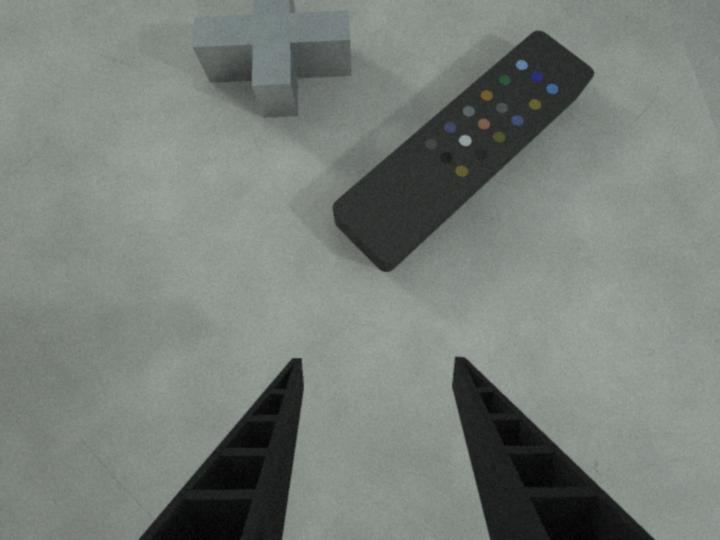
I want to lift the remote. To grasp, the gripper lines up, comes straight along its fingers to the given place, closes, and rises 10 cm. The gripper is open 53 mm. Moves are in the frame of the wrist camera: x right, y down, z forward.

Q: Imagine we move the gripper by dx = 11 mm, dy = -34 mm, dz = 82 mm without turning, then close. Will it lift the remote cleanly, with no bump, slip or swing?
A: No
